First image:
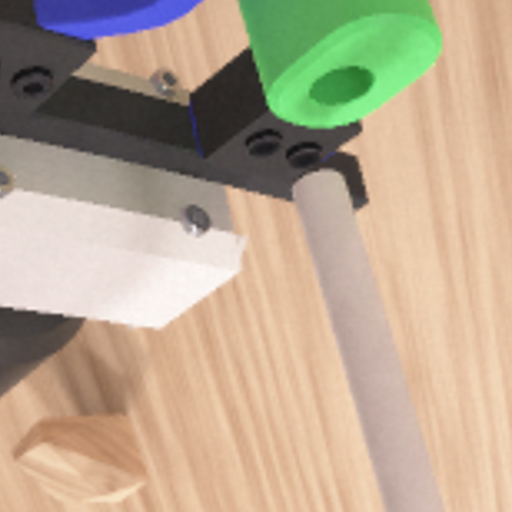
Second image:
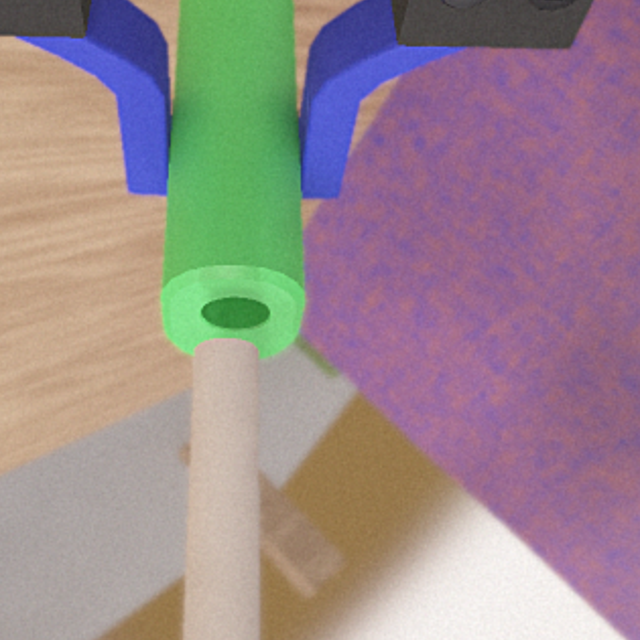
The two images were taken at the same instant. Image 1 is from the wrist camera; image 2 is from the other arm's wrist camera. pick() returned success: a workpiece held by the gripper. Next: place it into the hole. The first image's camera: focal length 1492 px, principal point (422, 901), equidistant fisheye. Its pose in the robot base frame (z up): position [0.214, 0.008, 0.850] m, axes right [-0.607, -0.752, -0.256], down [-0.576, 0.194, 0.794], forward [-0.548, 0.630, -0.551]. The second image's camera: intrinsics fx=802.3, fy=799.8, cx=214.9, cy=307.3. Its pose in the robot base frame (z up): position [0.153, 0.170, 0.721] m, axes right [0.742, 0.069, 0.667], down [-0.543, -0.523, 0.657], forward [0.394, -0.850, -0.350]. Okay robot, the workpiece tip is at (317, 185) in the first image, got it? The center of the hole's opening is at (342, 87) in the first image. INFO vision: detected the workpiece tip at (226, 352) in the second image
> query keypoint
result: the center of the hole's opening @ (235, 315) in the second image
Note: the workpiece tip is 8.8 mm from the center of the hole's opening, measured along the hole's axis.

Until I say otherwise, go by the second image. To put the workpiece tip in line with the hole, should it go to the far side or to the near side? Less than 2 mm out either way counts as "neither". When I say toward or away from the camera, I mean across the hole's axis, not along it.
Far side
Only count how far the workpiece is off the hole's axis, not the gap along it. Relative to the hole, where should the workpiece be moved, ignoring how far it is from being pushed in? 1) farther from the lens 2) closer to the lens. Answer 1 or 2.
1
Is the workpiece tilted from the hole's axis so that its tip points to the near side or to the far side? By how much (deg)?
0 deg
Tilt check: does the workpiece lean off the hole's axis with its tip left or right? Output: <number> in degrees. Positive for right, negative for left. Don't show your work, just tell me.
0
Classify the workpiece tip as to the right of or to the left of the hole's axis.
Left
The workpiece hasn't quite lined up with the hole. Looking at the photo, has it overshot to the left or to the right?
It has overshot to the left.
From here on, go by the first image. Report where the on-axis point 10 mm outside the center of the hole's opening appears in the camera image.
(363, 153)
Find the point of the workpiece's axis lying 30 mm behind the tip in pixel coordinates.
(383, 403)
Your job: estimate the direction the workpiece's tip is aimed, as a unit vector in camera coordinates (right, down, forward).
[-0.26, -0.96, 0.06]
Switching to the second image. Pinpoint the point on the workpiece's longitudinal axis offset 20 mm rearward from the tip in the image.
(222, 563)
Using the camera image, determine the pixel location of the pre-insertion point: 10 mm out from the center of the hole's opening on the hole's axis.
(234, 398)
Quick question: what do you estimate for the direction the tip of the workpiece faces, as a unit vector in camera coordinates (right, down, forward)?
[0.02, -0.88, 0.48]
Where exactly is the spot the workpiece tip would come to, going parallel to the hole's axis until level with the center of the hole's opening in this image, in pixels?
(227, 275)
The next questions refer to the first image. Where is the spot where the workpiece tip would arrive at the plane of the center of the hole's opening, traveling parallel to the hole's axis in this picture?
(300, 128)
